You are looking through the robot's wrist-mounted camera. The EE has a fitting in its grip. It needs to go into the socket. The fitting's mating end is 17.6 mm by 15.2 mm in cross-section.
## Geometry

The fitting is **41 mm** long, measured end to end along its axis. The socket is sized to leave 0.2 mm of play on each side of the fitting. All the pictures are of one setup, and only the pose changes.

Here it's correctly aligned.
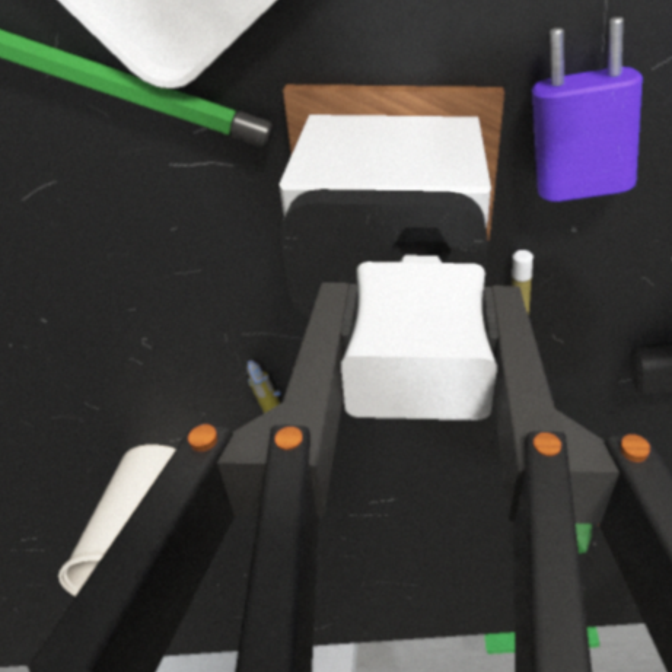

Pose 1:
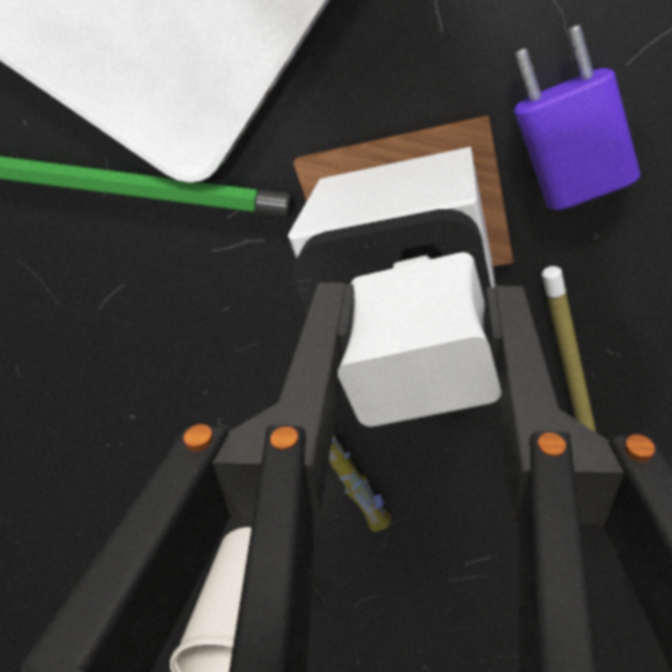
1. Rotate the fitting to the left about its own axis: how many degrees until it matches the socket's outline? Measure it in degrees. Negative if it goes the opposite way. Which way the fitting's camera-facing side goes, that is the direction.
-2

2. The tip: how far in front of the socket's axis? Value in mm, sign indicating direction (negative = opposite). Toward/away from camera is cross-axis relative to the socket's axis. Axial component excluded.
6
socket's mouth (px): (423,268)

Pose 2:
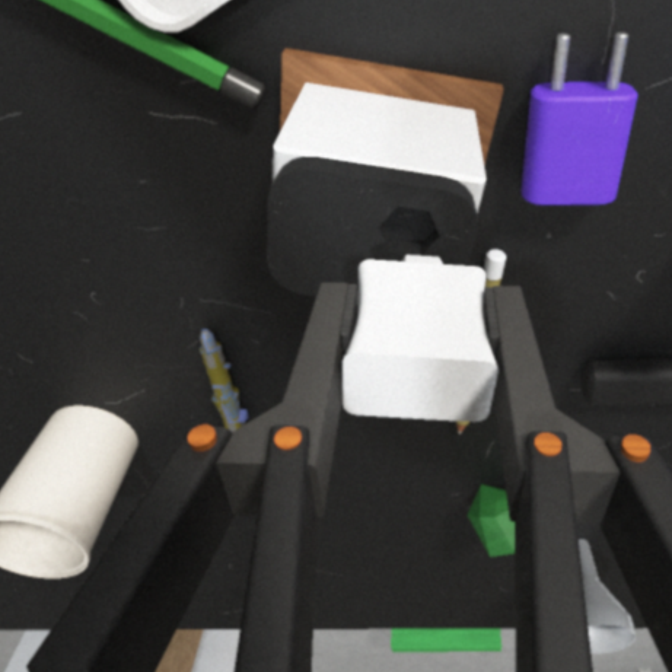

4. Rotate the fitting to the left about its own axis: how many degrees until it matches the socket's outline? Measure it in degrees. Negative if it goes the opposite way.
-5

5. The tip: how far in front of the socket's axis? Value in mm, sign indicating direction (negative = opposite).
-5
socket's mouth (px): (409,232)

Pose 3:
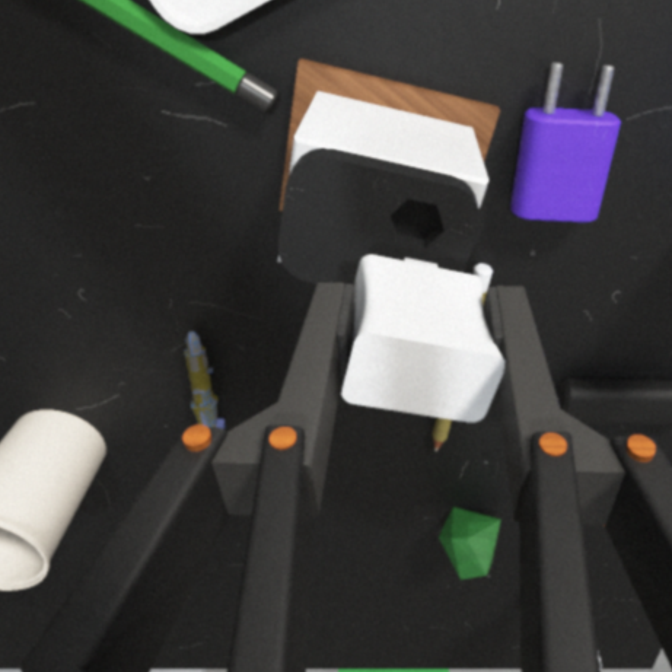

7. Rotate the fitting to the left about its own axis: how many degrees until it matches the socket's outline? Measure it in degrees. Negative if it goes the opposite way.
1

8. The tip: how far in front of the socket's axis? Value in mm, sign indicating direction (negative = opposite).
-5
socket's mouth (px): (416,224)

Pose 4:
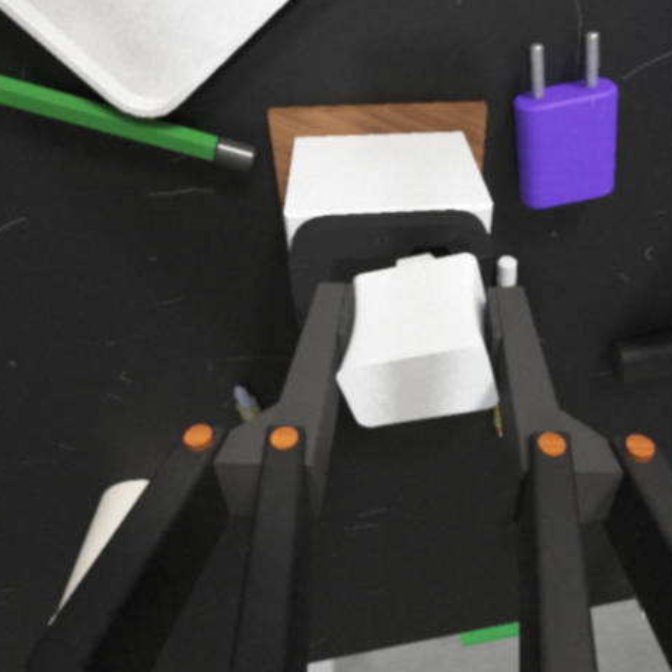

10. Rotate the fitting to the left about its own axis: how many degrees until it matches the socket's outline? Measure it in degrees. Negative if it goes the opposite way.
-15

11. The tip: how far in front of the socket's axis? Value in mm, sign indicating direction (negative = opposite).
7
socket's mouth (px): (429,268)

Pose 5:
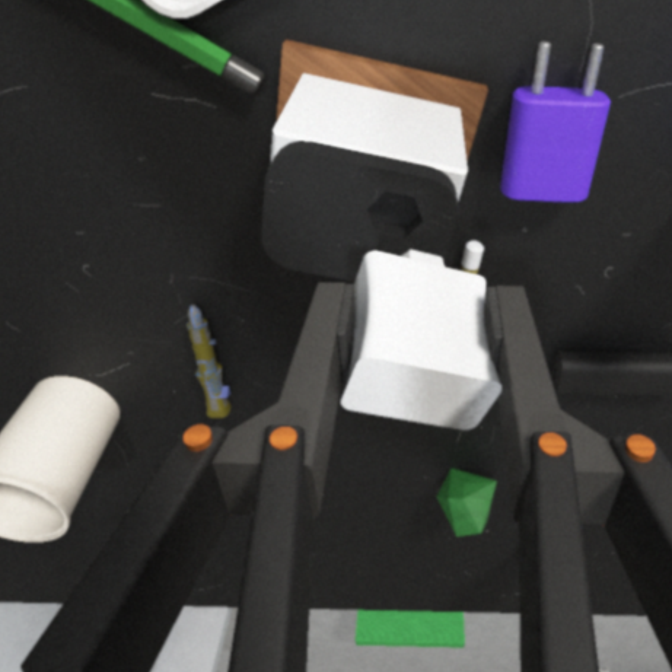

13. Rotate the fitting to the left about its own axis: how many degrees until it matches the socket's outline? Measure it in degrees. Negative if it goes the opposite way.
6

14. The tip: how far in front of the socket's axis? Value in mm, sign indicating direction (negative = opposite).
1
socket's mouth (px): (395,215)

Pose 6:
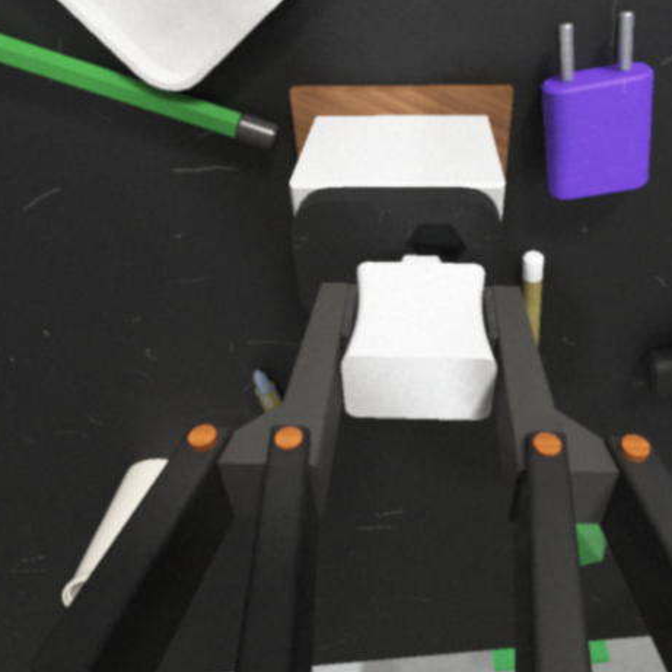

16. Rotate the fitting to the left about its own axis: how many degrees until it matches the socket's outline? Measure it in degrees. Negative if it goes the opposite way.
1

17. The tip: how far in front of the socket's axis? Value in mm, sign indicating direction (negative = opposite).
-3
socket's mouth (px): (435,247)

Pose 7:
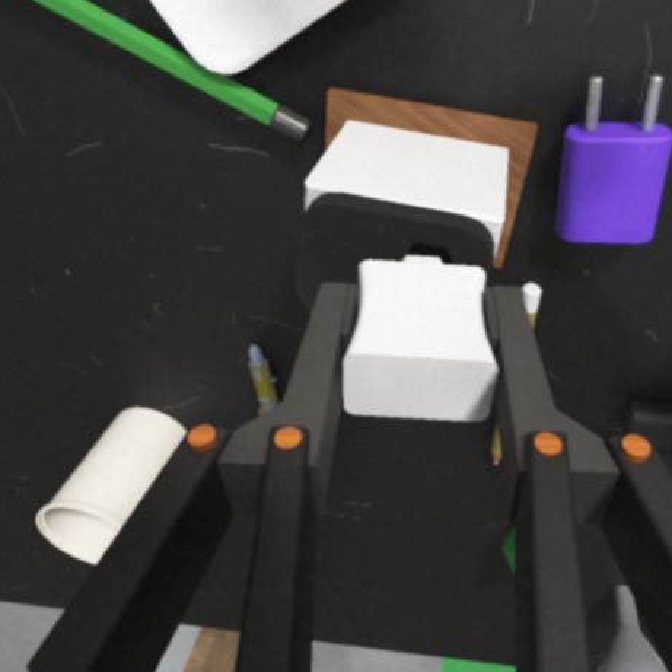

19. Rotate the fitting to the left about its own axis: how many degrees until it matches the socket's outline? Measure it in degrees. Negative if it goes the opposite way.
-4

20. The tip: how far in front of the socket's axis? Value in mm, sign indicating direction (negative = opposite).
6
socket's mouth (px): (427,266)
